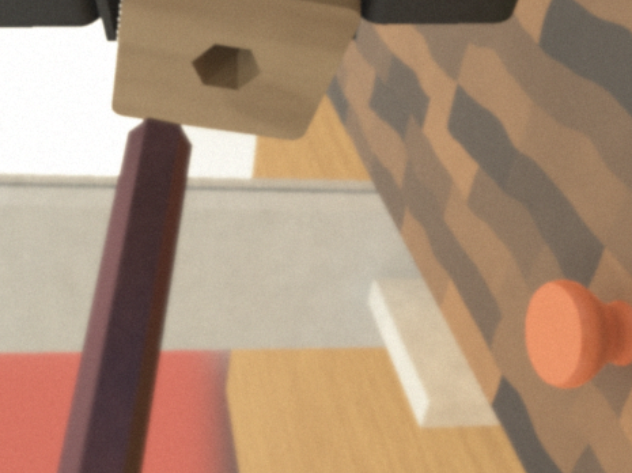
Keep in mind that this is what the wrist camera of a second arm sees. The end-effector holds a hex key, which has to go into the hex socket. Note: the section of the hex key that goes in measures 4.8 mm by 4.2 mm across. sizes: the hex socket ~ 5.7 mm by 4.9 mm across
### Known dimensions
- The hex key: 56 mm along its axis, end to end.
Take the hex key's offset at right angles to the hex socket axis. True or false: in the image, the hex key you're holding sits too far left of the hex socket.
True
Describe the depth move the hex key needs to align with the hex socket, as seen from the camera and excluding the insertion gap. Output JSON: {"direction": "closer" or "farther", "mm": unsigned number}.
{"direction": "farther", "mm": 1}
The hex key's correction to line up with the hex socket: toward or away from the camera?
Away
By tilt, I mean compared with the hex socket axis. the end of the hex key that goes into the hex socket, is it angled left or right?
right
